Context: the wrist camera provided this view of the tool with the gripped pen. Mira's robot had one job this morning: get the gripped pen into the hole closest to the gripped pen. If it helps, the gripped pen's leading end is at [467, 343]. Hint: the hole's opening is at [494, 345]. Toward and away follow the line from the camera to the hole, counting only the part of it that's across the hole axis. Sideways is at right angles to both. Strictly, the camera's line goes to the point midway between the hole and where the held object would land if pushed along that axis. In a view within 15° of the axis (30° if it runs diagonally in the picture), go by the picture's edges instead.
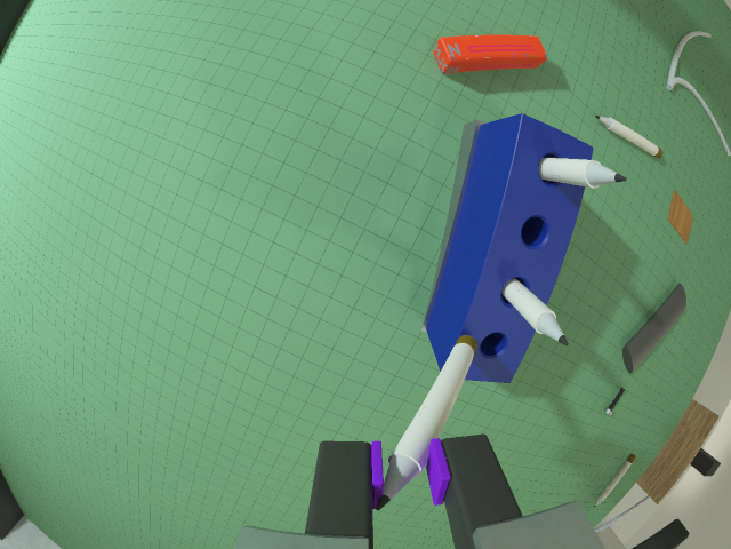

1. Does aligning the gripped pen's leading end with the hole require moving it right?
Yes
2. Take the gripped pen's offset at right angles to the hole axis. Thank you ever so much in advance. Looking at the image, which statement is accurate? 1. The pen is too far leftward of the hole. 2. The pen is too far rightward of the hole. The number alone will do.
1
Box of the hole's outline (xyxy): [481, 334, 506, 356]
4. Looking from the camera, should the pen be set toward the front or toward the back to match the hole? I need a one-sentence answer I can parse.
It should be set toward the back.
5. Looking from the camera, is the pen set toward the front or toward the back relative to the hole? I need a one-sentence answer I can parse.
It is set toward the front.
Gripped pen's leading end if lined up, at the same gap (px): [495, 348]
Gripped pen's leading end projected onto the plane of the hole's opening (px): [466, 341]
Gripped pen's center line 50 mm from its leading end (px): [431, 417]
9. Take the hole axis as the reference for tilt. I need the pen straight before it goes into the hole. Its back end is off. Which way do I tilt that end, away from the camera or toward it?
Away from the camera.
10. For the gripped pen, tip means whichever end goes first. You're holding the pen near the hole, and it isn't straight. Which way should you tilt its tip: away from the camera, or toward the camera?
toward
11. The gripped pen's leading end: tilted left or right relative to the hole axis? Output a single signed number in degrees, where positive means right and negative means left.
22
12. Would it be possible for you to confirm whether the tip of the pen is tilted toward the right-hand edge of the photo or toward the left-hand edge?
It is tilted toward the right-hand edge.
